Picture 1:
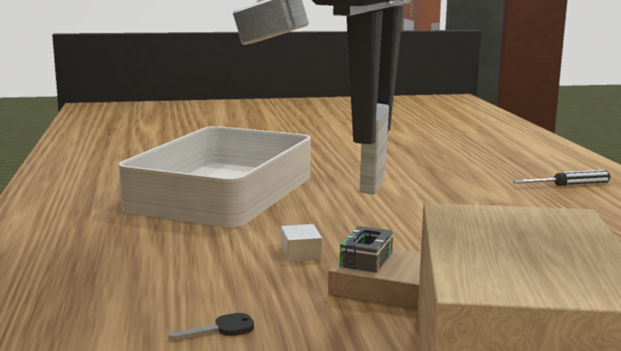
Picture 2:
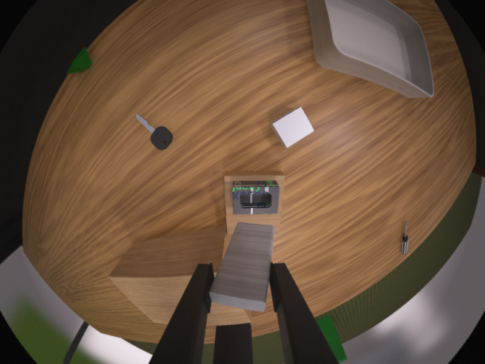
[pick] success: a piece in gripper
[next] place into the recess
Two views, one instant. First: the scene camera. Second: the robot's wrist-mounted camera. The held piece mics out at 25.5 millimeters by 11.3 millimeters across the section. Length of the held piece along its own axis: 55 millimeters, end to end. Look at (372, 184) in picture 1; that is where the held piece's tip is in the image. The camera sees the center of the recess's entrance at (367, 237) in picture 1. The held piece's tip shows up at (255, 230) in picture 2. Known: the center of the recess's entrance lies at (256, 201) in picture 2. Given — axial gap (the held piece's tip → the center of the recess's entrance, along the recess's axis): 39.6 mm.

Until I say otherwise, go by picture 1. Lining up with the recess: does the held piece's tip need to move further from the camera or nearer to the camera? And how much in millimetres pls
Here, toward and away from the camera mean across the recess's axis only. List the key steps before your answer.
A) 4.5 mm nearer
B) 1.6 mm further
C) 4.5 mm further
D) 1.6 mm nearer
Picture 1: tip at (372, 184), recess at (367, 237)
Picture 2: tip at (255, 230), recess at (256, 201)
Let g be the gap along the axis, d the offset away from picture 1's camera, and s the offset to the right in picture 1
s ≈ 2.4 mm
In picture 1 it looks 35.6 mm out along the axis: 0.94 g + 0.35 d = 35.6
In picture 2 it looks -4.3 mm across the axis (right is positive): 1.0 d + 0.08 s = -4.3
Solving: g = 39.5 mm, d = -4.5 mm
So: C

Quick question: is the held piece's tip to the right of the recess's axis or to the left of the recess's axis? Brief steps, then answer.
Tip at (372, 184), recess at (367, 237)
Gap along the axis ≈ 39.6 mm
Pushed straight in, it lands at (370, 239)
Its miss has a component of 3.5 px to the right
Scale that way ≈ 1.44 px/mm
Offset = 3.5 / 1.44 = 2.4 mm
So: right

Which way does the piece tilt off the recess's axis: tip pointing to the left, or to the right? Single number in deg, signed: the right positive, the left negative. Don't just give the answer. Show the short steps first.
Tip at (372, 184)
20 mm back along its center line: (373, 158)
If it were straight, that would be at (373, 156)
The difference has a component of 0.4 px to the right
At about 1.5 px/mm, that's 0.4 / 1.5 = 0.3 mm
Its tail end leans asin(0.3 / 20) = 1° that way, so its tip points to the left
So: -1

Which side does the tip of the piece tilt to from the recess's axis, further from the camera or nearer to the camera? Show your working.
If it were straight, the piece would be seen about 73° from end-on
It's seen about 60° from end-on
Its tail end leans 73 - 60 = 13° nearer to the camera, so its tip points further from the camera
So: further
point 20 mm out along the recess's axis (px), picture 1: (368, 209)
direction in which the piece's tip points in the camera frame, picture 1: [0.00, 0.87, 0.49]
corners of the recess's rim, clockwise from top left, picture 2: (239, 193), (272, 193), (271, 207), (240, 208)
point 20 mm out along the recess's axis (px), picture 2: (258, 211)
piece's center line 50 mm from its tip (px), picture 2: (238, 294)
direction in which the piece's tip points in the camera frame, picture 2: [0.21, -0.38, 0.90]
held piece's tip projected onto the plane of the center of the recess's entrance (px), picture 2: (251, 204)
